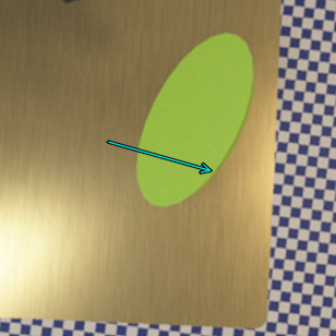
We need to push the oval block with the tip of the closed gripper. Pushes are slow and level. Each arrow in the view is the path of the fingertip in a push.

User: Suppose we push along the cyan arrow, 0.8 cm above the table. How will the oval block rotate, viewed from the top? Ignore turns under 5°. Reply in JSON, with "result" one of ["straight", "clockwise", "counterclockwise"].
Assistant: {"result": "counterclockwise"}
